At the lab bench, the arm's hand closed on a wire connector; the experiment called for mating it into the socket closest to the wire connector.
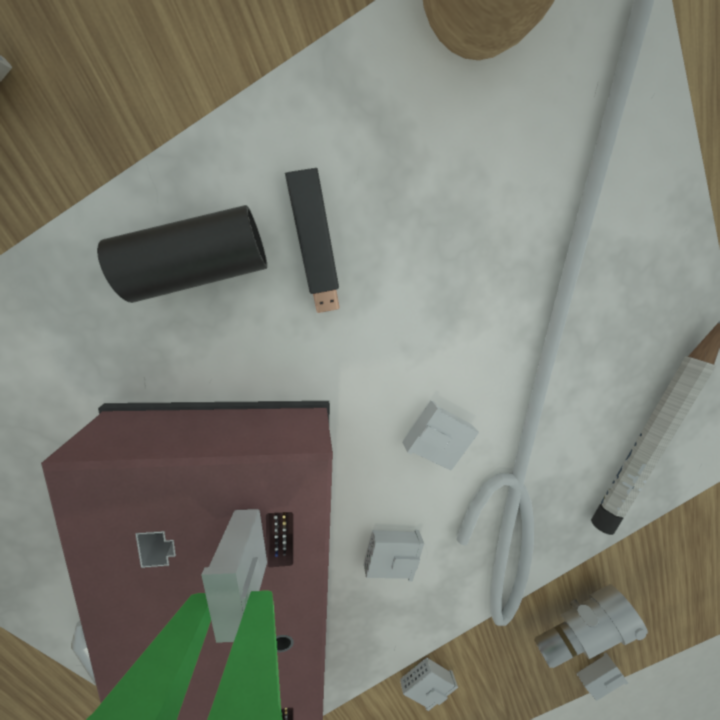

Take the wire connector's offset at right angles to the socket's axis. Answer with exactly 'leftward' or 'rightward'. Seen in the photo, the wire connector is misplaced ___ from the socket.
leftward
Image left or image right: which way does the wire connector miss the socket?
Image left
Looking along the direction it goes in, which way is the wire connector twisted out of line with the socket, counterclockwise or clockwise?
It's twisted 5° counterclockwise out of line.
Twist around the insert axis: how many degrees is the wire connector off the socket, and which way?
5°, counterclockwise
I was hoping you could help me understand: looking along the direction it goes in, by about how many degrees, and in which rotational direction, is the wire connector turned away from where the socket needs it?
5° counterclockwise
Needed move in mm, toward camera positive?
-2 mm
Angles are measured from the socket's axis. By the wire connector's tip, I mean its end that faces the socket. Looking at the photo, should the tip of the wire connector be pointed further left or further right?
It should be pointed further left.
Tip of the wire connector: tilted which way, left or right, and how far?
8° to the right
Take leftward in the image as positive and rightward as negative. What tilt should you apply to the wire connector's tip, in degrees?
8°
